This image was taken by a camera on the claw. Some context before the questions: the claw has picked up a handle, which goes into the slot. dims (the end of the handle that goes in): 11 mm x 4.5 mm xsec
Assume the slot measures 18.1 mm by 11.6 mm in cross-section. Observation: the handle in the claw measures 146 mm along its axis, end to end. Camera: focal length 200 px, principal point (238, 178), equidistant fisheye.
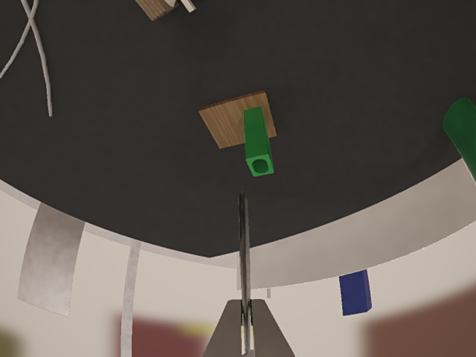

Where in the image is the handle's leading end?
(242, 193)
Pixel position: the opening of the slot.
(260, 166)
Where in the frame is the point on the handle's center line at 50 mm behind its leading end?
(245, 260)
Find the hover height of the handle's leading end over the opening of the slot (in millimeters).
18.9 mm
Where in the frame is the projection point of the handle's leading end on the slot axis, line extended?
(262, 187)
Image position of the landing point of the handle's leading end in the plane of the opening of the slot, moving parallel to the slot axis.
(242, 172)
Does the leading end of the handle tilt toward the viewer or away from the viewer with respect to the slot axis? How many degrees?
Away, 2.6°
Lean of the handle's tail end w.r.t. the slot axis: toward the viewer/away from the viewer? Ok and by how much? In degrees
Toward, 2.6°
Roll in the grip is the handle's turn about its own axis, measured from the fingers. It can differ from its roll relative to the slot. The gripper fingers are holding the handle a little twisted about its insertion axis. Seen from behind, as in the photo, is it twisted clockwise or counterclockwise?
Counterclockwise
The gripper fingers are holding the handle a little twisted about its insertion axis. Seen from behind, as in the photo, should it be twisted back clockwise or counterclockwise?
Clockwise
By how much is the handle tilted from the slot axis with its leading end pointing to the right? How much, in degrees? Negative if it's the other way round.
-0.8
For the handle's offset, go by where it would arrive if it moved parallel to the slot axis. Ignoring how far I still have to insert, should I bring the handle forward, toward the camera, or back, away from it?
I should bring it forward.
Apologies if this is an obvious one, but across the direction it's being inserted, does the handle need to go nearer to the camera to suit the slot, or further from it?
nearer
